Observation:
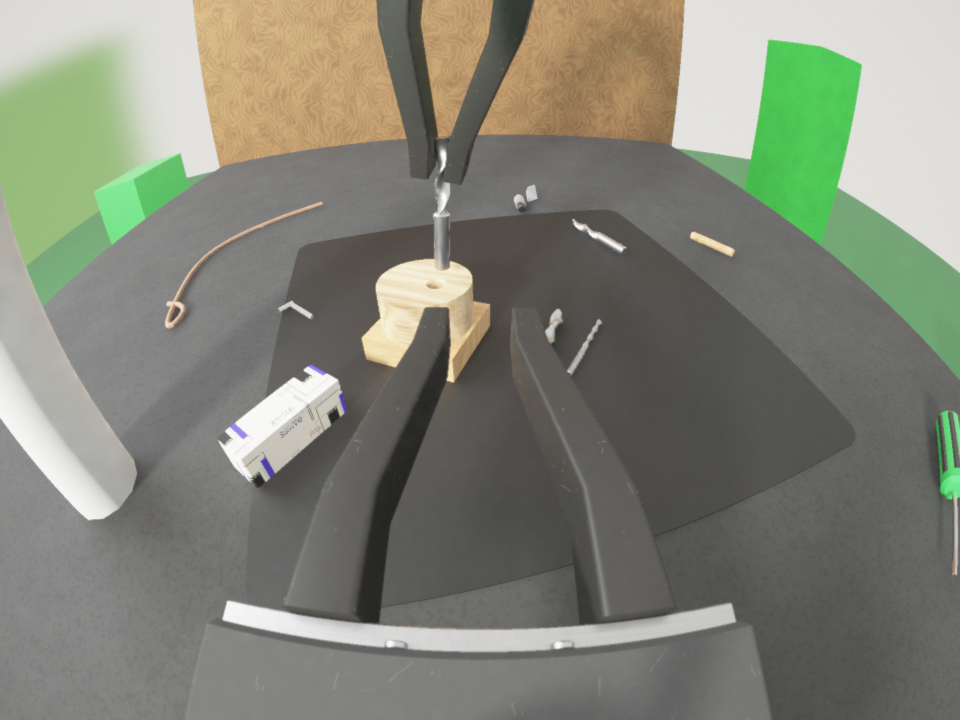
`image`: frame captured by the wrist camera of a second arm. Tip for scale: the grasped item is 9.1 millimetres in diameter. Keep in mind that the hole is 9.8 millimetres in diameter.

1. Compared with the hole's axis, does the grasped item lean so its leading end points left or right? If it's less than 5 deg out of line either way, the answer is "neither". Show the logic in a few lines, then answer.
Leading end at (442, 268)
50 mm back along its center line: (441, 186)
If it were straight, that would be at (437, 187)
The difference has a component of 4.9 px right
At about 1.86 px/mm, that's 4.9 / 1.86 = 2.6 mm
Its rear end leans asin(2.6 / 50) = 3° that way, so its leading end points left
=> neither
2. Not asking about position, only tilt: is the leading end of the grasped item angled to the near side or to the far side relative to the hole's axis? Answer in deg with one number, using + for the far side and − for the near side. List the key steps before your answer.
If it were straight, the grasped item would be seen about 63° from end-on
It's seen about 64° from end-on
Its rear end leans 64 - 63 = 1° to the far side, so its leading end points to the near side
=> -1
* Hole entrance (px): (435, 284)
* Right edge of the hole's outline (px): (444, 283)
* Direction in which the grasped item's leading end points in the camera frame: [-0.03, 0.79, 0.62]
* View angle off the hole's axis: 61 deg
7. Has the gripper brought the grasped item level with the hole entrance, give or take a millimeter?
No
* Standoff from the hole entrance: 8.5 mm
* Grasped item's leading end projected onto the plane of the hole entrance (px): (443, 280)
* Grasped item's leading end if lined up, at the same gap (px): (434, 271)
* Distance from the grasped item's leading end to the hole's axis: 5.5 mm
